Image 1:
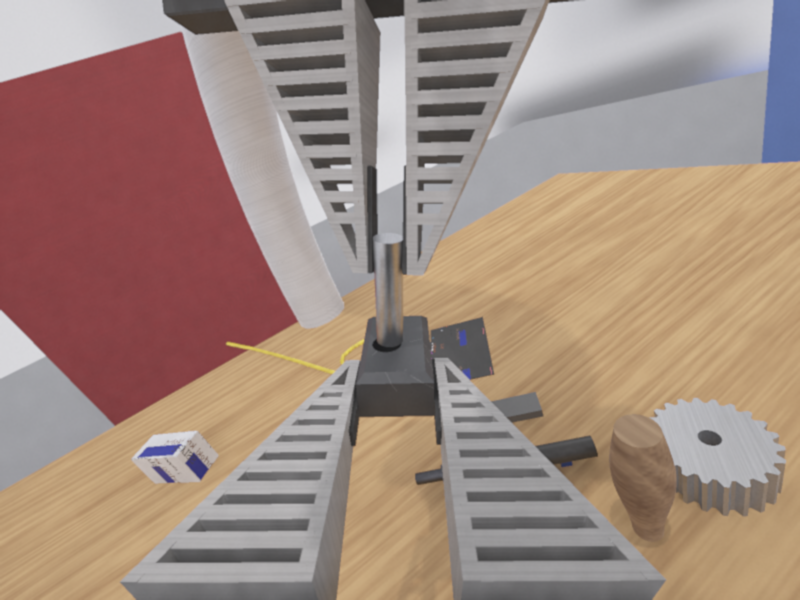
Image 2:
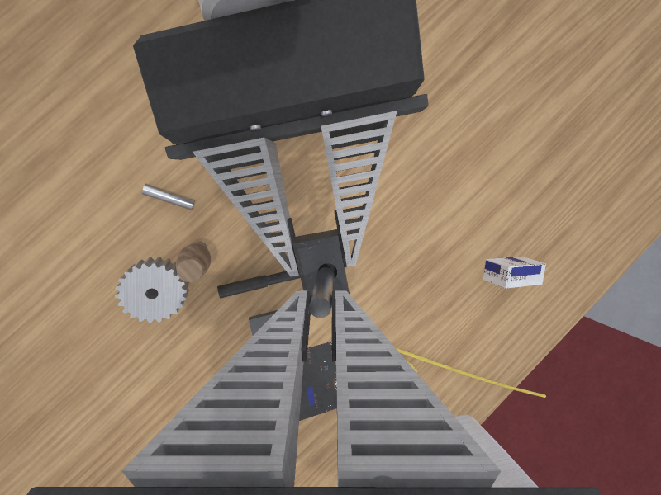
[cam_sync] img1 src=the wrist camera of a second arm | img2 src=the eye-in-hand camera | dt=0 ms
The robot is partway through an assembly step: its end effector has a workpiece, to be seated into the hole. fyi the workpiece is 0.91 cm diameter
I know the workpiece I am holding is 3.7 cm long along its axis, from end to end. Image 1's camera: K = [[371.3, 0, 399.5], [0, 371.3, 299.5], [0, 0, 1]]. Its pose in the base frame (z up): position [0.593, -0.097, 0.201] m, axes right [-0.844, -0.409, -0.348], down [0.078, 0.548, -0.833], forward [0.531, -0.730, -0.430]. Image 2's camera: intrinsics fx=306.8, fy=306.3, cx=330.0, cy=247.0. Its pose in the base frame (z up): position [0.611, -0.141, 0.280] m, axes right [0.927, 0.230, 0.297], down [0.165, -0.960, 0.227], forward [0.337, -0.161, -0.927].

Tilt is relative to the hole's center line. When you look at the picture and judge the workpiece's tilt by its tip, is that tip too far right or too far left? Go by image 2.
The tip is too far right.
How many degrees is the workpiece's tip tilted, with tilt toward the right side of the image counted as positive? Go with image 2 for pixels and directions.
2.4°
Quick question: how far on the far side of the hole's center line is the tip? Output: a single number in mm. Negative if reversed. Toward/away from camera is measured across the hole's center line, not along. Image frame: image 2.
1.3
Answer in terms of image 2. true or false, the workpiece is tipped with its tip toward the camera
false
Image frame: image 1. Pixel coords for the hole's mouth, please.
(386, 343)
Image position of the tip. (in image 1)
(390, 339)
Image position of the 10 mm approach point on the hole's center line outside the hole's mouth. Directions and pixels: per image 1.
(385, 318)
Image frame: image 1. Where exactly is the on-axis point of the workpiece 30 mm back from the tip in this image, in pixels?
(388, 258)
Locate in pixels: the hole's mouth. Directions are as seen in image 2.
(327, 272)
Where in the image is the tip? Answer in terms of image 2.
(325, 275)
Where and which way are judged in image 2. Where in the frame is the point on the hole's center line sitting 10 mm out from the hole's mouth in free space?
(327, 280)
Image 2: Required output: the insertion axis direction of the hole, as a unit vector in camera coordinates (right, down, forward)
[0.01, -0.31, 0.95]
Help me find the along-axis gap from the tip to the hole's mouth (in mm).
1.2 mm
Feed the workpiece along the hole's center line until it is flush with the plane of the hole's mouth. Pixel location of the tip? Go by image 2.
(325, 274)
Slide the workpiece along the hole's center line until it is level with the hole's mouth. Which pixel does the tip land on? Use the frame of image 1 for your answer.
(390, 342)
